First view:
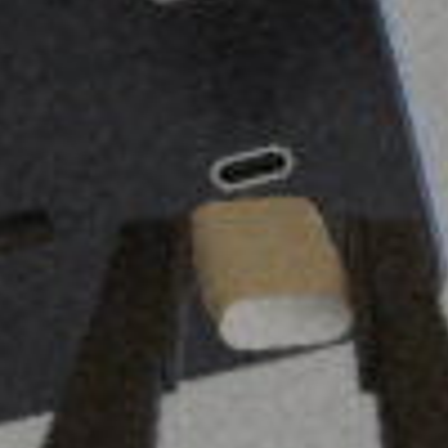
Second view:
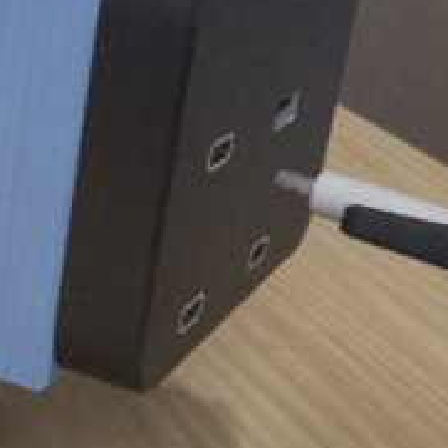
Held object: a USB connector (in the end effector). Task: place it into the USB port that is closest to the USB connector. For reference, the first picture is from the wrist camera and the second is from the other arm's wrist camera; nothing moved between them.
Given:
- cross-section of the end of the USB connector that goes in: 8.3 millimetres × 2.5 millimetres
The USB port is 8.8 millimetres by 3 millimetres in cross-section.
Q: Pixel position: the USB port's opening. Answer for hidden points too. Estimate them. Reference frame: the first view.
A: (252, 168)

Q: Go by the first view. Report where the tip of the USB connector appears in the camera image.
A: (242, 197)

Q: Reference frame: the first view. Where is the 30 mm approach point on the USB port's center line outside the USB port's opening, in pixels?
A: (248, 299)

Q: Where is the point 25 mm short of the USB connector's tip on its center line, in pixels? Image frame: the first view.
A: (280, 303)

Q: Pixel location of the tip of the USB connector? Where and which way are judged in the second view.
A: (285, 179)

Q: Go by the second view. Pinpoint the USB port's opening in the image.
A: (220, 152)

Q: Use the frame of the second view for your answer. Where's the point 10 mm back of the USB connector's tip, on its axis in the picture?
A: (347, 200)

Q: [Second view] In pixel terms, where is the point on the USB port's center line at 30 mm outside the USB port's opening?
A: (420, 206)

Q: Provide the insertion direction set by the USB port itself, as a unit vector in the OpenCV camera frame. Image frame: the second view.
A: [-0.91, -0.28, 0.31]

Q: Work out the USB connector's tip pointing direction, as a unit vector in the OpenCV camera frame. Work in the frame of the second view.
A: [-0.83, -0.33, 0.45]

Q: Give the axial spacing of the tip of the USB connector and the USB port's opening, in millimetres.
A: 10.2 mm

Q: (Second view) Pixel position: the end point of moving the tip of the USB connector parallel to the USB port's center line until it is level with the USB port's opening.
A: (220, 161)

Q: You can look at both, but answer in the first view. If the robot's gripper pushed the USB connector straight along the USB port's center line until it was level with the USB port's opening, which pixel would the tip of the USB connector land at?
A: (244, 158)

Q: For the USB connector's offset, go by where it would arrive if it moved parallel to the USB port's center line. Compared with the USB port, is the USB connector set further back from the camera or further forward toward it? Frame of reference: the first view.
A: Further forward

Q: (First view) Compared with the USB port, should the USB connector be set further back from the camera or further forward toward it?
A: Further back

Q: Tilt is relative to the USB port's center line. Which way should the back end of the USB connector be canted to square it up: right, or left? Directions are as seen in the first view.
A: It should be canted left.

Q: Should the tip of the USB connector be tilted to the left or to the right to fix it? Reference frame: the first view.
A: The tip should be tilted to the right.

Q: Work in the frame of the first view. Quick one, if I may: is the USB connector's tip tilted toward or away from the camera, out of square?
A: Away

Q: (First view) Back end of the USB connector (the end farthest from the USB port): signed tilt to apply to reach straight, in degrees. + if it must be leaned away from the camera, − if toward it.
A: 4°

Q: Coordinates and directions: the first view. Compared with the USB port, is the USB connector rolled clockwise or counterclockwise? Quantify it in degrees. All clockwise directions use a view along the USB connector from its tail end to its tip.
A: clockwise, 16 degrees
